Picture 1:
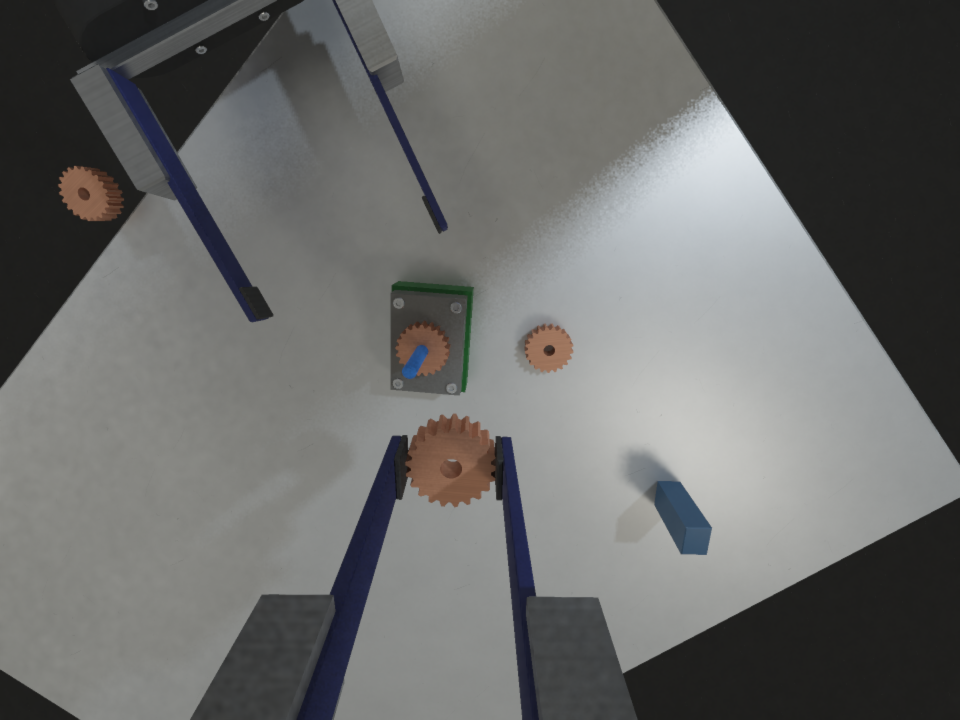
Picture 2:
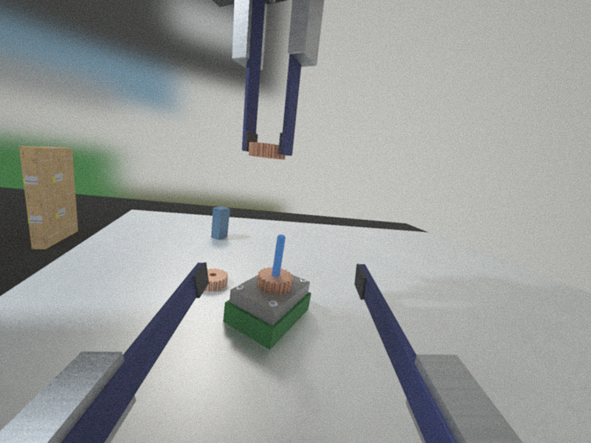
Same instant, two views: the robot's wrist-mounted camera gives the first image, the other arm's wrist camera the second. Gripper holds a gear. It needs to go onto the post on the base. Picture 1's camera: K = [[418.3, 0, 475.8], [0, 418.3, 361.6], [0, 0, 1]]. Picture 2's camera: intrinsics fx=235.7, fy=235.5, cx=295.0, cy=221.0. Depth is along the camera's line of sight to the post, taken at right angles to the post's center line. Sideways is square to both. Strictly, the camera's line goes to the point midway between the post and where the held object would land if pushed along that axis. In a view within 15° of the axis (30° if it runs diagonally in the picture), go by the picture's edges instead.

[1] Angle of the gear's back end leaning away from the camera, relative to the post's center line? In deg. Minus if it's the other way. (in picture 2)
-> 2
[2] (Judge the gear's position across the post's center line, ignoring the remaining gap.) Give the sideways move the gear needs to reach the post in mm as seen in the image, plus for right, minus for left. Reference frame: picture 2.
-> +21.3 mm
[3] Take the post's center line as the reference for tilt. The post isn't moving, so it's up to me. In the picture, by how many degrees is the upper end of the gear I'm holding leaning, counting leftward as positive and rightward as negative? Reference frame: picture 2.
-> 3°
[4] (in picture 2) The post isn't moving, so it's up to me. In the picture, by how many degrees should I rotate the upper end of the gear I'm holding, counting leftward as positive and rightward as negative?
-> -3°
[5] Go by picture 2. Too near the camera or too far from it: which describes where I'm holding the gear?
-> Too far from it.
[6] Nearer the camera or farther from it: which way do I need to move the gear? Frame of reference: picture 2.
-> Nearer the camera.
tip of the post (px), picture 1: (408, 372)
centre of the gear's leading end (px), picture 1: (452, 452)
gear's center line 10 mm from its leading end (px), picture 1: (451, 467)
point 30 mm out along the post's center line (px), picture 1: (394, 396)
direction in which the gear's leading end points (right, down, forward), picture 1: [0.00, -0.32, 0.95]
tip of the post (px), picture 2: (281, 235)
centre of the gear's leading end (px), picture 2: (267, 157)
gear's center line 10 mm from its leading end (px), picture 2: (268, 145)
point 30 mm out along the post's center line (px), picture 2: (286, 200)
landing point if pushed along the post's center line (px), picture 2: (258, 225)
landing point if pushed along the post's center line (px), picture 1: (465, 388)
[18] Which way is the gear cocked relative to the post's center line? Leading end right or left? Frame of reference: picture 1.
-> left
